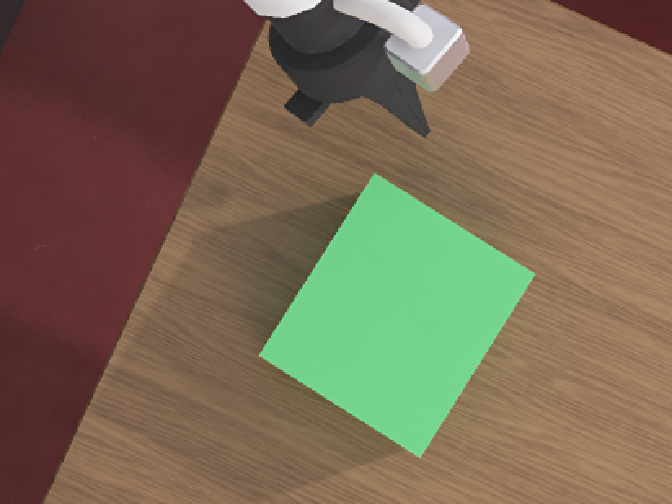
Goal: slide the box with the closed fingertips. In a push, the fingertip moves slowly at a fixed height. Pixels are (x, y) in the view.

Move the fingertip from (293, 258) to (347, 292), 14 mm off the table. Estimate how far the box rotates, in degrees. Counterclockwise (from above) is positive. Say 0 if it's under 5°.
0
